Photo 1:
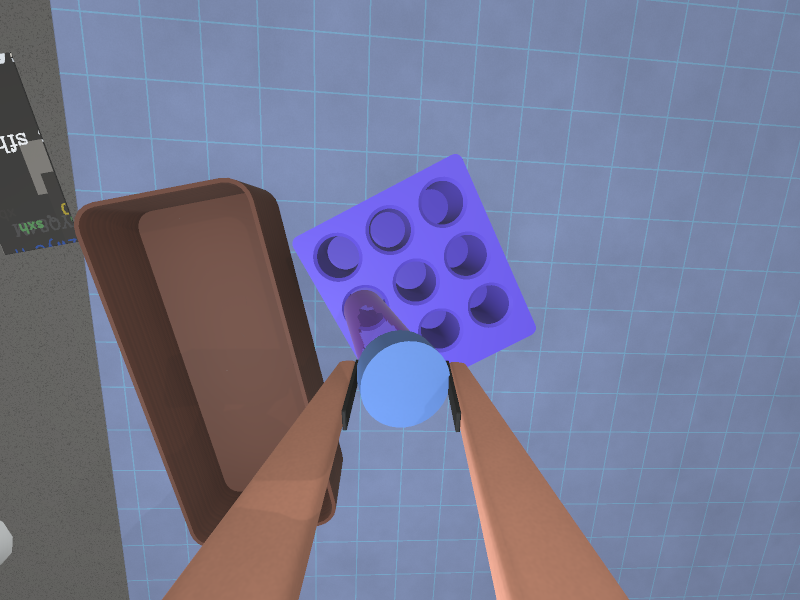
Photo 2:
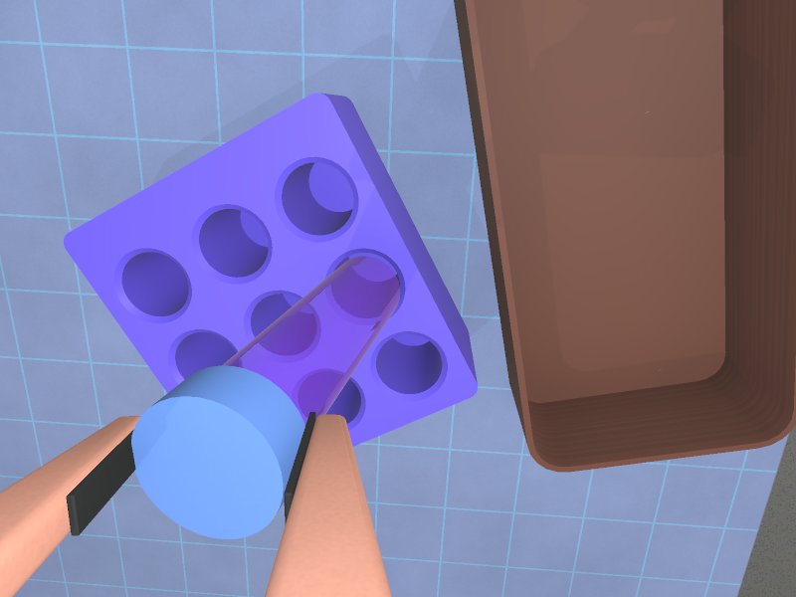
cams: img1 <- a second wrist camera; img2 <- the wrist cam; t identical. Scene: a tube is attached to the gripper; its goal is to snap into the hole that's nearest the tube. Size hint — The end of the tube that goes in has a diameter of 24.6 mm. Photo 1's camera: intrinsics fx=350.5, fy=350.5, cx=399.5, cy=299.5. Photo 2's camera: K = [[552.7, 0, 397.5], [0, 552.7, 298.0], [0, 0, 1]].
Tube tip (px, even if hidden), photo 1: (363, 309)
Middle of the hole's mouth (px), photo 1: (365, 308)
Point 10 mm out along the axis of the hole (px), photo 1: (365, 312)
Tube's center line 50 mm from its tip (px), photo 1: (377, 333)
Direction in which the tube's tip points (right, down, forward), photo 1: [-0.22, -0.20, 0.95]
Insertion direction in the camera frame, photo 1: [-0.06, -0.20, 0.98]
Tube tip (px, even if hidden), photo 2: (367, 289)
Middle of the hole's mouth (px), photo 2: (364, 287)
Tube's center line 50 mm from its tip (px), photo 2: (318, 344)
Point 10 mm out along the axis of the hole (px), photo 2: (361, 296)
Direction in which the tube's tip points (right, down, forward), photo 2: [0.22, -0.32, 0.92]
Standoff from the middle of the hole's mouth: 1.9 mm
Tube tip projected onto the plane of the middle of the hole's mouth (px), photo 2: (367, 287)
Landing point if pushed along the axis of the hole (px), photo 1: (364, 308)
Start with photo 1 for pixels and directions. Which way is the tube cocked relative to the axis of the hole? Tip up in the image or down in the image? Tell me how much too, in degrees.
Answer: 0 degrees
